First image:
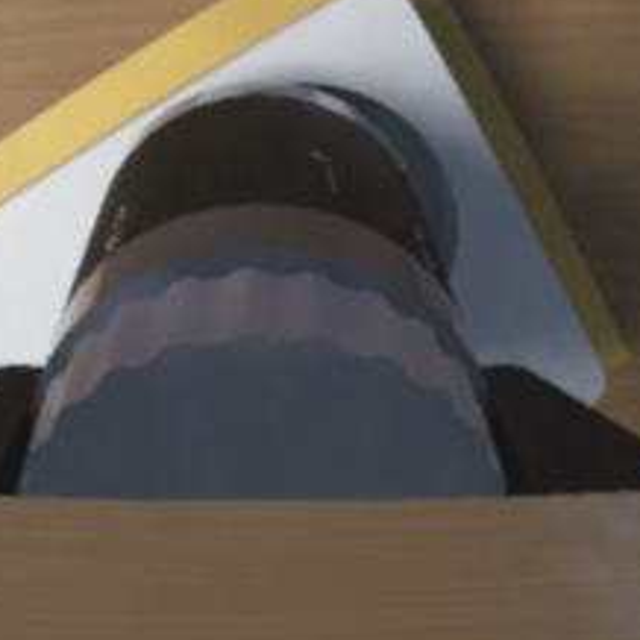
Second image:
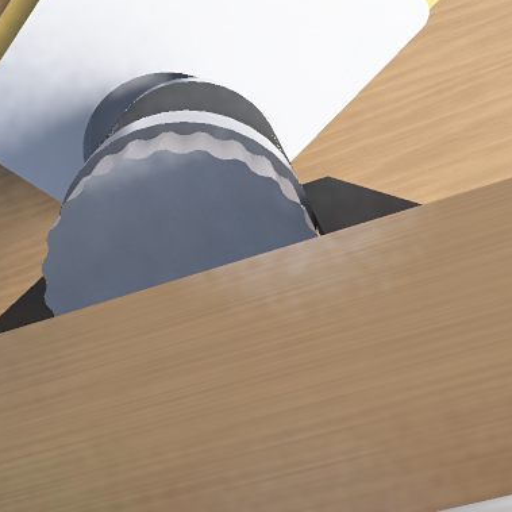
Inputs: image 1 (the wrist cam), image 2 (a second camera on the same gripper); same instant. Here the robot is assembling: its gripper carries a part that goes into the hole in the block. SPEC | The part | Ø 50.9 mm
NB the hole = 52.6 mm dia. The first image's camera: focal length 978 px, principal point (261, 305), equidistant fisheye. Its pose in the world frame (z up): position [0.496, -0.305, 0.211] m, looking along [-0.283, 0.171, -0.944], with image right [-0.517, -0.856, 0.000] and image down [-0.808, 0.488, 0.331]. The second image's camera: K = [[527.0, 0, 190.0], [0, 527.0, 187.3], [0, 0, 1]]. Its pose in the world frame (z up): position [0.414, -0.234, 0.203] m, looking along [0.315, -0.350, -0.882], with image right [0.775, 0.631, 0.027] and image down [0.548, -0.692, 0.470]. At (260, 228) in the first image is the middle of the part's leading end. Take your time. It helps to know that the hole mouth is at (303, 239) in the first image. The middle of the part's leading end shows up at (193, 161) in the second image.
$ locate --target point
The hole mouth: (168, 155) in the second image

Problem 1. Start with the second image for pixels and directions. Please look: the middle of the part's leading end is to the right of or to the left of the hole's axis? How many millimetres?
7.8 mm right
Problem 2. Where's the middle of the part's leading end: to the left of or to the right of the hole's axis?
right
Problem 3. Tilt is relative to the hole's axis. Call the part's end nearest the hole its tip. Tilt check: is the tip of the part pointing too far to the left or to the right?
right
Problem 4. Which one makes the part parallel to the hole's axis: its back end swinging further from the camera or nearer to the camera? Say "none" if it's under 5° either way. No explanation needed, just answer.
further
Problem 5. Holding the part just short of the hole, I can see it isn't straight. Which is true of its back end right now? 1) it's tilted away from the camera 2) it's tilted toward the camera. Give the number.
2
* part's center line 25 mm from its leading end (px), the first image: (260, 302)
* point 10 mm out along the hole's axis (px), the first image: (306, 256)
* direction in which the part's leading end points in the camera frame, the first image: [0.00, -0.48, 0.88]
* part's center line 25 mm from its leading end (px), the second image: (191, 188)
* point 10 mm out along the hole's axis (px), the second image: (167, 169)
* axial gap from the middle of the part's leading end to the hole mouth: 3.9 mm
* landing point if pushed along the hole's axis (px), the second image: (193, 155)
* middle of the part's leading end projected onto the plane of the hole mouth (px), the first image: (260, 222)
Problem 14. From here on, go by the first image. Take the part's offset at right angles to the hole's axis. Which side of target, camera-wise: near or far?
Near.
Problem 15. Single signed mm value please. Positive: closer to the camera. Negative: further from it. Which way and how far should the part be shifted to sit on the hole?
-3.5
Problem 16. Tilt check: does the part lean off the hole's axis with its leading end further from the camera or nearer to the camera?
nearer
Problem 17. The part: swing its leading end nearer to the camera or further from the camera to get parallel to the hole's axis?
further
